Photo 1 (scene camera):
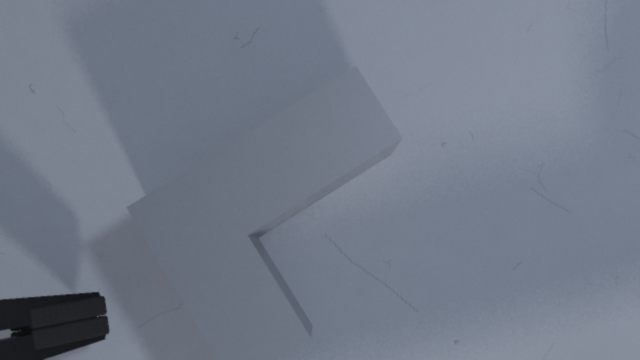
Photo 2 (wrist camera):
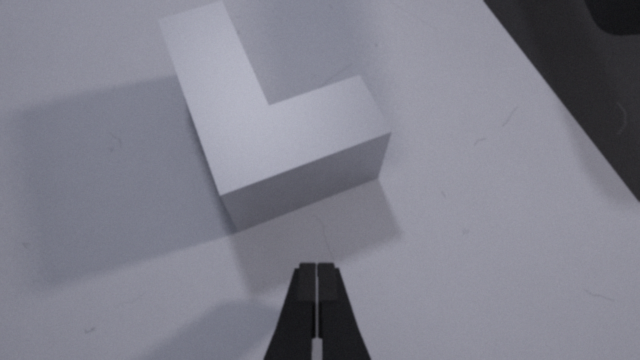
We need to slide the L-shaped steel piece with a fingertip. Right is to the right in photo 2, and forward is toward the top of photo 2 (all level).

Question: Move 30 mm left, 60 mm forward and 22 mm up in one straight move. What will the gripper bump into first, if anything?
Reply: The L-shaped steel piece

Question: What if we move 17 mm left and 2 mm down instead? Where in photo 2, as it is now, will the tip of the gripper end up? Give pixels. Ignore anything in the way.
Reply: (265, 280)

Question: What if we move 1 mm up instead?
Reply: (316, 278)
